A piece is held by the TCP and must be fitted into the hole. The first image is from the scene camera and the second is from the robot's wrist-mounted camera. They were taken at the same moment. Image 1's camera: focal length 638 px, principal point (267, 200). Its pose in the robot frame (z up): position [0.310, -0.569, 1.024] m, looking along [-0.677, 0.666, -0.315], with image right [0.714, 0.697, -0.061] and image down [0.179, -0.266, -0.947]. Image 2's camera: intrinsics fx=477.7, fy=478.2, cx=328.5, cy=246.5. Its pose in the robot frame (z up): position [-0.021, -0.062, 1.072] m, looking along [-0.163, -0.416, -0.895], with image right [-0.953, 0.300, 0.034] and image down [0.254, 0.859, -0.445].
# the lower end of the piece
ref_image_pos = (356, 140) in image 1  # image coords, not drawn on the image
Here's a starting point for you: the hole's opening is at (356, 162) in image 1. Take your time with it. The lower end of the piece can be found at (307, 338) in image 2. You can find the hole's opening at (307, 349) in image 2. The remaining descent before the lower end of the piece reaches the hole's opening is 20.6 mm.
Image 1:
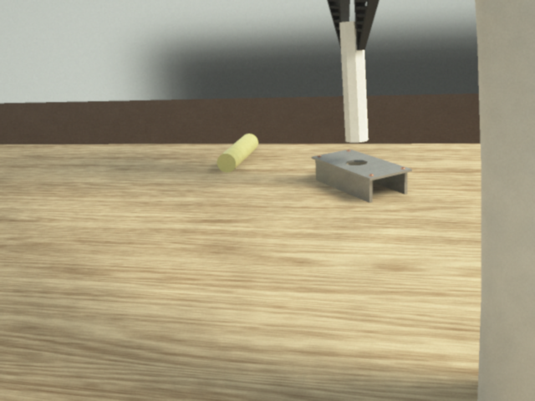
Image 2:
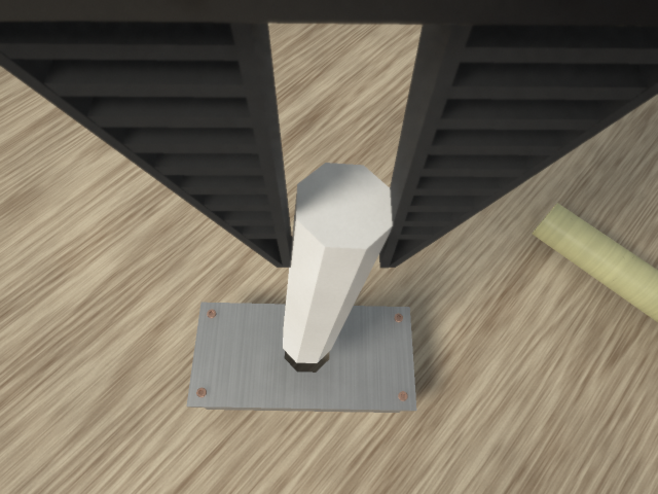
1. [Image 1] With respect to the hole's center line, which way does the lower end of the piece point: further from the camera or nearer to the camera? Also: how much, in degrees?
4° nearer

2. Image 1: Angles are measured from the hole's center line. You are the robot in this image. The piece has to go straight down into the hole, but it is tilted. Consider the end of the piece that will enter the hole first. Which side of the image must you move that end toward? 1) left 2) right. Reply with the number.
1
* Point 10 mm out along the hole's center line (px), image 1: (356, 152)
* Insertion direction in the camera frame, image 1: [0.06, 0.95, 0.31]
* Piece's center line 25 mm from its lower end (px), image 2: (312, 320)
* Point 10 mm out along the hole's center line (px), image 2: (307, 343)
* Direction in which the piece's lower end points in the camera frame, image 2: [-0.11, 0.43, 0.90]
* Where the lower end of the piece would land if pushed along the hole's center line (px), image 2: (307, 351)
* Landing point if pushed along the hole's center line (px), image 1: (357, 162)
